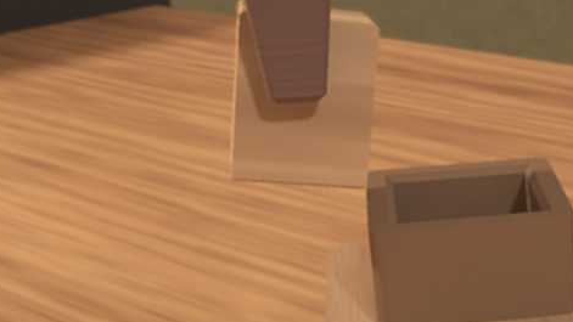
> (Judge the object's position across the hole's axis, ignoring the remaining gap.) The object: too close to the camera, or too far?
Too close

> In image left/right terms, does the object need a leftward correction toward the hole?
No

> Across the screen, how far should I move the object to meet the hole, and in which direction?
28 mm to the right

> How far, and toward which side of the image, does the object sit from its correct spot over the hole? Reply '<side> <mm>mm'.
left 28mm

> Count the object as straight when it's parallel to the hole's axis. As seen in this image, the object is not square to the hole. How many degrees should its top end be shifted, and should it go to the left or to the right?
10.1 degrees, to the left

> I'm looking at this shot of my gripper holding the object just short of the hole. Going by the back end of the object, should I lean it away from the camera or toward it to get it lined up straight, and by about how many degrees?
Toward the camera, 5.3°

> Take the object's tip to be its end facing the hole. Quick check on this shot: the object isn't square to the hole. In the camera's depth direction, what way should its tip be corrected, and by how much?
Away from the camera, 5.3°

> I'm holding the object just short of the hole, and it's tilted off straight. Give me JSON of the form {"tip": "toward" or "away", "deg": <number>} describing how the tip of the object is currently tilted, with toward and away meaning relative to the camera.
{"tip": "toward", "deg": 5.3}
